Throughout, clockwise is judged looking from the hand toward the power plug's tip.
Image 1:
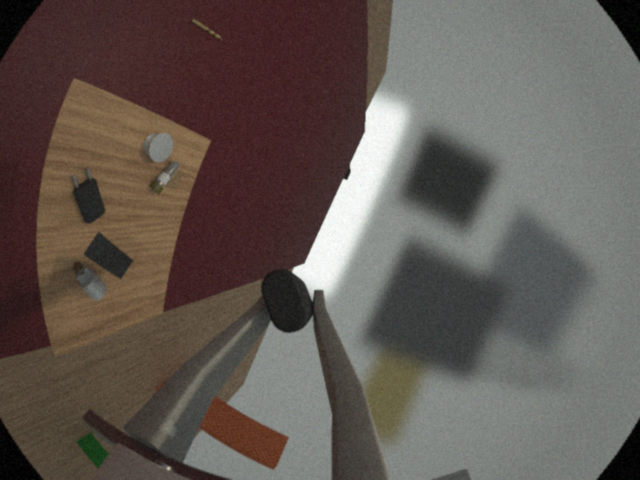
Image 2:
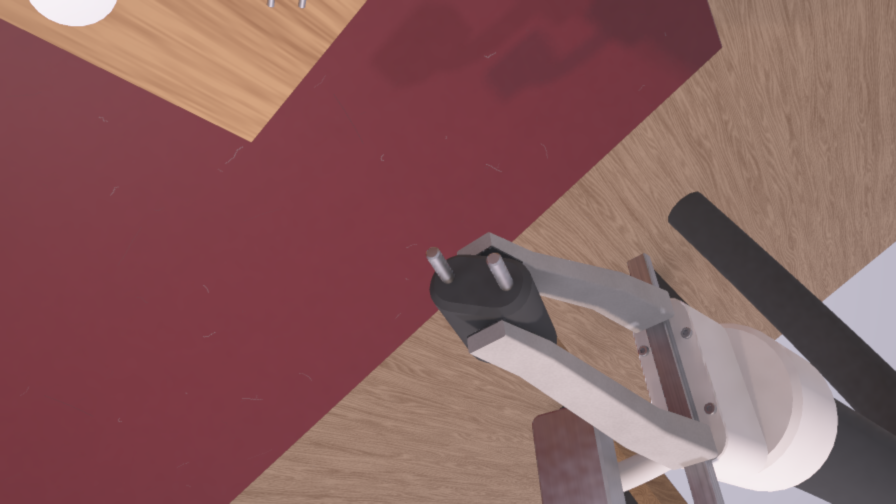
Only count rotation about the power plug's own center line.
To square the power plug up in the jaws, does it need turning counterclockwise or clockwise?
Clockwise
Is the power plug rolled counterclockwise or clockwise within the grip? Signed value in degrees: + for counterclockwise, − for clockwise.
22
